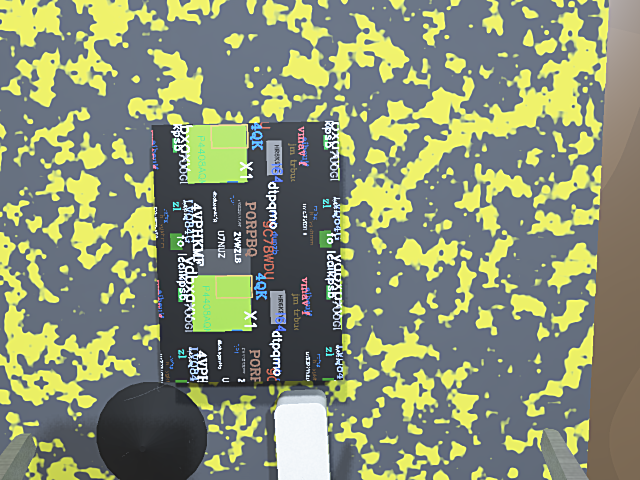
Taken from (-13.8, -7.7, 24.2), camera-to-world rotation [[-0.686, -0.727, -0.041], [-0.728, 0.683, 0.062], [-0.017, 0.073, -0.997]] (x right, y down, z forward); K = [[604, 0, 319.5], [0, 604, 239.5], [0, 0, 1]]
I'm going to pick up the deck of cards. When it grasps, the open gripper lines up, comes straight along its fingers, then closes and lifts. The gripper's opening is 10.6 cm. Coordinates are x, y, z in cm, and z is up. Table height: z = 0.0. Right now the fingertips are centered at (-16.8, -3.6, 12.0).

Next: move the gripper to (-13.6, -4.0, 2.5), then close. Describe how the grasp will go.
The fingers miss it, and close on air.

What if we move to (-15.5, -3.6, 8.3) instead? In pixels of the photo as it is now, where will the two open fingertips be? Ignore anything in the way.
(66, 349) and (459, 345)

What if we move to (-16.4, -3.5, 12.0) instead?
(17, 428) and (525, 423)
